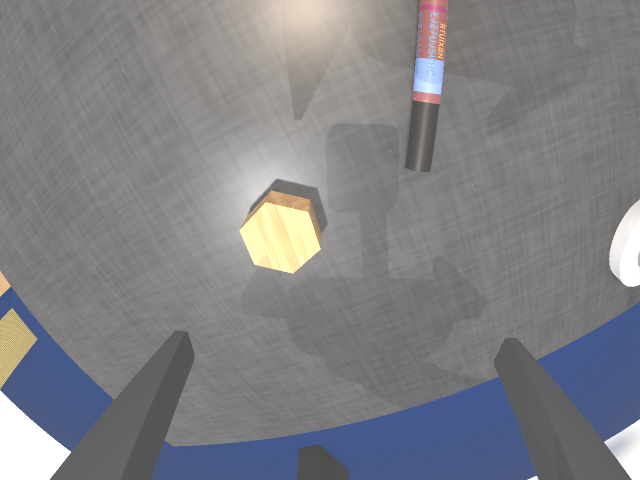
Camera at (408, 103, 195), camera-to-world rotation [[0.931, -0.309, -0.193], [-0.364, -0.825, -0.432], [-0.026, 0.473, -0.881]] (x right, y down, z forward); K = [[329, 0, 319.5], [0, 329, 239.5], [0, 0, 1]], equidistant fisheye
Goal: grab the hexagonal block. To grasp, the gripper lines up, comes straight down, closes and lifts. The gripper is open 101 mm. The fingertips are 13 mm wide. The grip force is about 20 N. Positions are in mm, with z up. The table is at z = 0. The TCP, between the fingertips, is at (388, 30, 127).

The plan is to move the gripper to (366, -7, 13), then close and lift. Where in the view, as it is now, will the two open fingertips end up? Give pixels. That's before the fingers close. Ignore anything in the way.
(252, 264) and (403, 269)

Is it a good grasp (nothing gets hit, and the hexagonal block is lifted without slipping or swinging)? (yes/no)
no

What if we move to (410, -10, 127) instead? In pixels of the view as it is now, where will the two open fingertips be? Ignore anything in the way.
(303, 403) and (543, 387)

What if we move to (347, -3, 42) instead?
(214, 293) and (380, 301)

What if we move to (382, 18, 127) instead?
(198, 369) and (485, 375)

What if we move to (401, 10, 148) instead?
(244, 430) and (549, 413)
